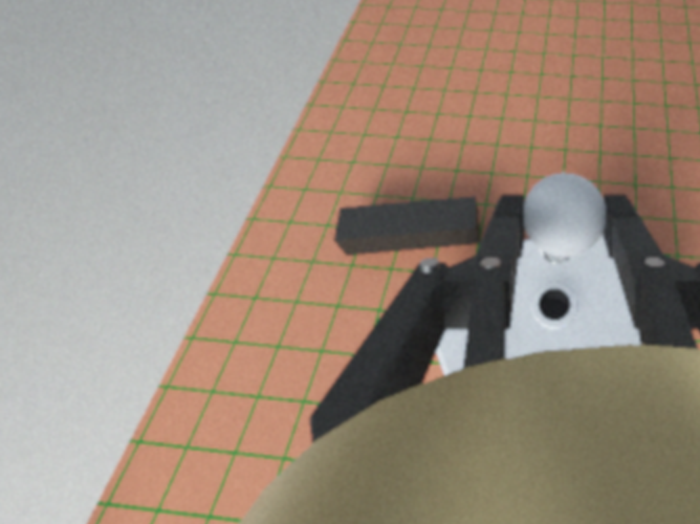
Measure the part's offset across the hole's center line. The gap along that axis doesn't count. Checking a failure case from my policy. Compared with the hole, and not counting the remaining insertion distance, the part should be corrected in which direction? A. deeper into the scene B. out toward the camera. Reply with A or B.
B

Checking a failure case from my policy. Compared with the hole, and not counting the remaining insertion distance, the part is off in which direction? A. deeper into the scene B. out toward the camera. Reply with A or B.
A

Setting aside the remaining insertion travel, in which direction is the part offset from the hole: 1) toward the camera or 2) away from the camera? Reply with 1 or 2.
2

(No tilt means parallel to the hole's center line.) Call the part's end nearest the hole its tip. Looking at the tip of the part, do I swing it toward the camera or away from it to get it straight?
Toward

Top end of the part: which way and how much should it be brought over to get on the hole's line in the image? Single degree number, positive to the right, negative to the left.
-4°

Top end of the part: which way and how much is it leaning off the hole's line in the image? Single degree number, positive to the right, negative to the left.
4°
